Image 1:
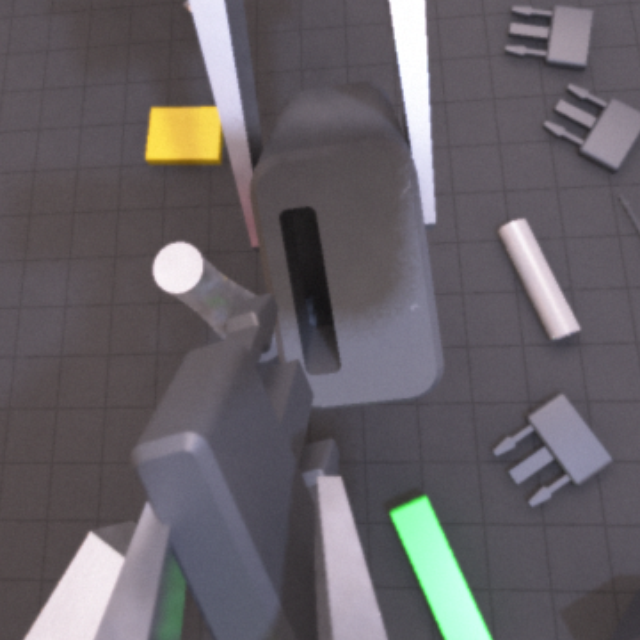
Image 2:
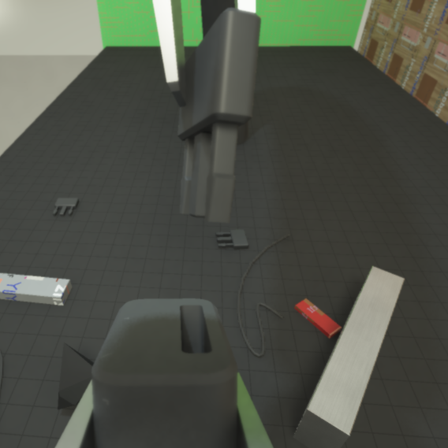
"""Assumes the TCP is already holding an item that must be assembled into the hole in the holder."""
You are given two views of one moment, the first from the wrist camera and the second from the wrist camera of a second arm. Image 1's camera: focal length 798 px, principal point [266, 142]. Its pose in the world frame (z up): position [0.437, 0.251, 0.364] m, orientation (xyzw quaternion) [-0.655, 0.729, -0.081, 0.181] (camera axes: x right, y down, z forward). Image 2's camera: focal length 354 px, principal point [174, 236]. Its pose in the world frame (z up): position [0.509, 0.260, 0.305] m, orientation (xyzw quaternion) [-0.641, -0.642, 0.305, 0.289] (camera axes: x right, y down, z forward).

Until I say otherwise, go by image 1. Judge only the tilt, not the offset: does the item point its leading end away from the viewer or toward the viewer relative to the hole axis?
Toward
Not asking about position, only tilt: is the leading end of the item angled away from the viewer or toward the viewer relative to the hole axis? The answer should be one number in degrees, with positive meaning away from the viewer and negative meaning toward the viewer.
-2
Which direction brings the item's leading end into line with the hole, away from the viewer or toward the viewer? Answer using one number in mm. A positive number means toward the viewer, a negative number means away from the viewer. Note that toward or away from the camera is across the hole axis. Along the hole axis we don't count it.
1.9
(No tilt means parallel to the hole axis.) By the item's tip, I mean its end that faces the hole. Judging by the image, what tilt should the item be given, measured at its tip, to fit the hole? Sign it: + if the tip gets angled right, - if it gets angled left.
-5°
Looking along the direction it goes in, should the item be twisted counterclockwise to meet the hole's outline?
No.
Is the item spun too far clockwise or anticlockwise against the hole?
anticlockwise
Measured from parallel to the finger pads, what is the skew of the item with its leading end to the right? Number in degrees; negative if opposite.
10
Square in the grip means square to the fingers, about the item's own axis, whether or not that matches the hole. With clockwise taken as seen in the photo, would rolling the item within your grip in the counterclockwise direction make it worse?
Yes
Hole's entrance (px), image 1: [310, 292]
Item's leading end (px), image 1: [291, 379]
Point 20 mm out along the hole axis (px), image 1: [305, 351]
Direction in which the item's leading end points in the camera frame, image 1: [0.17, -0.23, 0.96]
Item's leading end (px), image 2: [201, 217]
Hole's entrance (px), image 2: [193, 324]
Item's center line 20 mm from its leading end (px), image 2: [208, 124]
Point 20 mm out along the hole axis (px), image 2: [193, 237]
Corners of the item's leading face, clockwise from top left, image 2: [179, 212], [195, 213], [230, 222], [208, 221]
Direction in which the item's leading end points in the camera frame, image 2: [-0.07, 0.99, 0.12]
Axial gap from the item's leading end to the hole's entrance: 24.4 mm
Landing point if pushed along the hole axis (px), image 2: [201, 322]
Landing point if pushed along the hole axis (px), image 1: [300, 303]
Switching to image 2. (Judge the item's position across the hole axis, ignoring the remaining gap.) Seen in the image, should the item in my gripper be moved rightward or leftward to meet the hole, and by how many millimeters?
Leftward, 1.8 mm
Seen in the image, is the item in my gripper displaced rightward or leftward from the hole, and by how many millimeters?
Rightward, 1.8 mm
